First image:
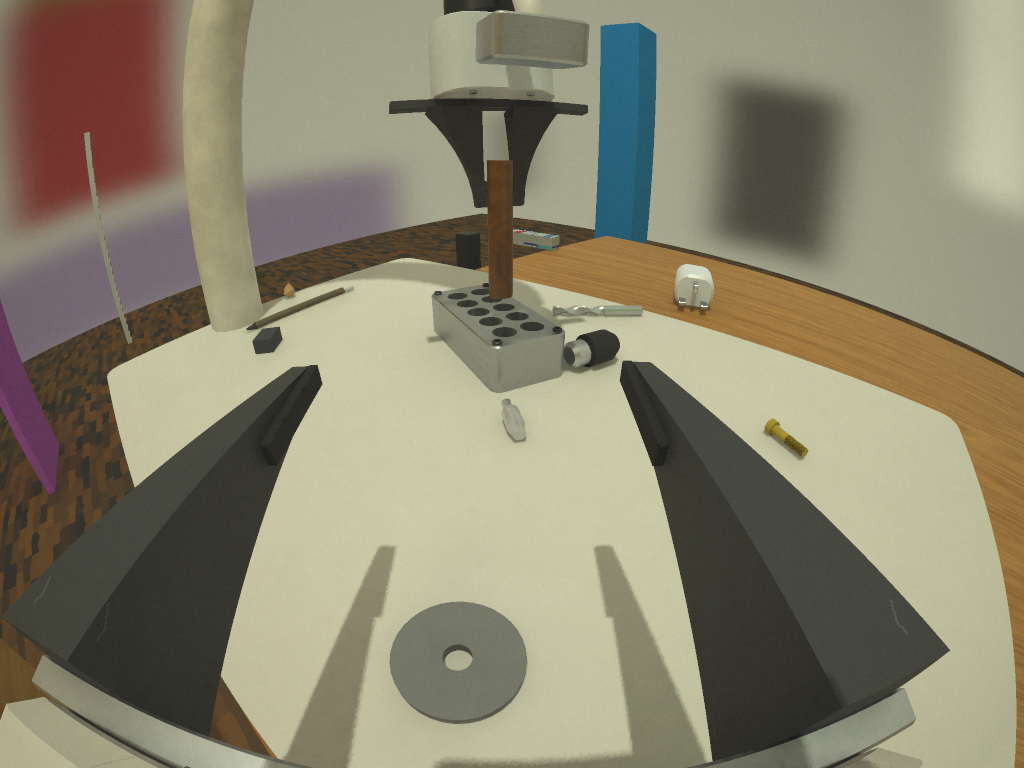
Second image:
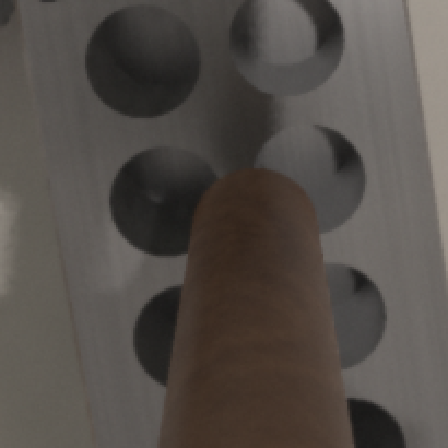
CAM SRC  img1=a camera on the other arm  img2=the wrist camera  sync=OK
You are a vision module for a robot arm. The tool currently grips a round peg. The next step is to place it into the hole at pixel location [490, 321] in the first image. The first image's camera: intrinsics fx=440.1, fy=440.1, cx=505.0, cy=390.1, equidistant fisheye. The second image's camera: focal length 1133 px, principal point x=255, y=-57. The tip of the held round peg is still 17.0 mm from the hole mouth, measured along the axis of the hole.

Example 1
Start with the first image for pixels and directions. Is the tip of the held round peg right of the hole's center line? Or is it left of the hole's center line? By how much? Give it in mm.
6.8 mm right
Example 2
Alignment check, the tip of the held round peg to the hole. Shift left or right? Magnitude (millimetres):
6.8 mm left
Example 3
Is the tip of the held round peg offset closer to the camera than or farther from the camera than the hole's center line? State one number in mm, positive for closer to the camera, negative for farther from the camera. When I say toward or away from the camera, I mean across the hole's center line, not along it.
-2.8
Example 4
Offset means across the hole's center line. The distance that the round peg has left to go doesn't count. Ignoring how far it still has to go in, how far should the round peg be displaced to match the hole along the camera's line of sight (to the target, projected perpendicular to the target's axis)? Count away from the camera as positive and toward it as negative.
-2.8 mm
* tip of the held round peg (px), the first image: x=500, y=295
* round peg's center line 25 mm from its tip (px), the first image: x=500, y=257
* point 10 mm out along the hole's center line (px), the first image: x=490, y=307
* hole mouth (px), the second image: x=308, y=180
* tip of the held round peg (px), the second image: x=255, y=229
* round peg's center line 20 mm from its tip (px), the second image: x=255, y=296
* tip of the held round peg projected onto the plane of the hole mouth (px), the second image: x=255, y=185
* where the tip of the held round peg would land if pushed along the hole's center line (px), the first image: x=501, y=319
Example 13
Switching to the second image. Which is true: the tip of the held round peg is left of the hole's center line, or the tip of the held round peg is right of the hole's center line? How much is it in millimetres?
7.3 mm left
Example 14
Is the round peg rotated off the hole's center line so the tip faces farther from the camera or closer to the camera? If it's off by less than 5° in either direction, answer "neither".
neither
